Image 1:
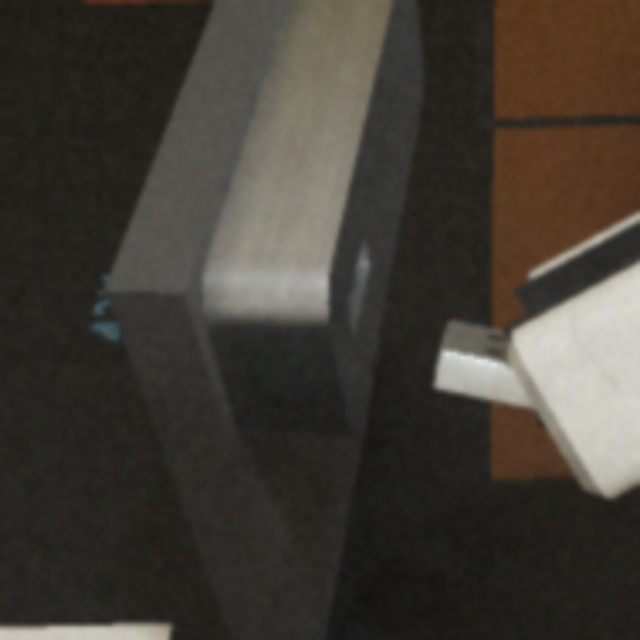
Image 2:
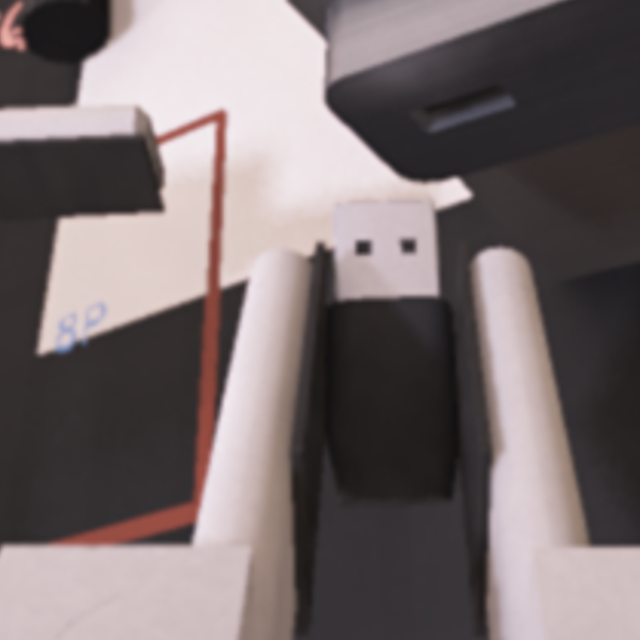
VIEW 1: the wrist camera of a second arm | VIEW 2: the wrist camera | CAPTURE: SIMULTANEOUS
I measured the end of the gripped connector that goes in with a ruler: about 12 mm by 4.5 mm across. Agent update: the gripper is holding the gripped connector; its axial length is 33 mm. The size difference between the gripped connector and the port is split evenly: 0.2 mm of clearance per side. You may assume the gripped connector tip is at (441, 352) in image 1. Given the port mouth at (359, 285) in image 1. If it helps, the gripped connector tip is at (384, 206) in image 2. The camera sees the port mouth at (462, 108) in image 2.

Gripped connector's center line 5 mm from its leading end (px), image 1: (484, 362)
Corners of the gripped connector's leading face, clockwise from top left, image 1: (449, 318), (441, 354), (432, 388), (440, 350)
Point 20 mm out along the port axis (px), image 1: (528, 290)
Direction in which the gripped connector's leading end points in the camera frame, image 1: [-0.98, -0.21, -0.05]
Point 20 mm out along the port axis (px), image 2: (468, 254)
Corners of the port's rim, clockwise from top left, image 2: (408, 113), (499, 83), (516, 104), (427, 133)
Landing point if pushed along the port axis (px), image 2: (384, 131)
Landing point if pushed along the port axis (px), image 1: (344, 349)

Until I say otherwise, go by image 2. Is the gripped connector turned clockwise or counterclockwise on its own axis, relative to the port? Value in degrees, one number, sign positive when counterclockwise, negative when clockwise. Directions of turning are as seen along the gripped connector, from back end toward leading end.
-30

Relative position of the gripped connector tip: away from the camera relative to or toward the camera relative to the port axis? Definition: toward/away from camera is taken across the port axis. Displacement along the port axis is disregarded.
Away

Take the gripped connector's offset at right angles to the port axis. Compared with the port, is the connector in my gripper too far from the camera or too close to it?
It's too far from the camera.

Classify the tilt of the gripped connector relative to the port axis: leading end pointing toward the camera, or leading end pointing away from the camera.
Toward

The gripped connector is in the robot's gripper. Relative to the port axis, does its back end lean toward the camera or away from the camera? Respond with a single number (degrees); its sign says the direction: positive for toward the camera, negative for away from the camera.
-12

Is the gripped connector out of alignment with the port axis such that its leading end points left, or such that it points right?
Left

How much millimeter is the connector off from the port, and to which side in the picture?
10 mm to the left

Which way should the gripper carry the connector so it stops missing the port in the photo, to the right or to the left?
It should carry it to the right.

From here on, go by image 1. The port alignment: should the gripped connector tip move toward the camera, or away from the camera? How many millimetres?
Away, 8 mm

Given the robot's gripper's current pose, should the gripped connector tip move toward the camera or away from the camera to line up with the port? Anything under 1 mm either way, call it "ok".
Away
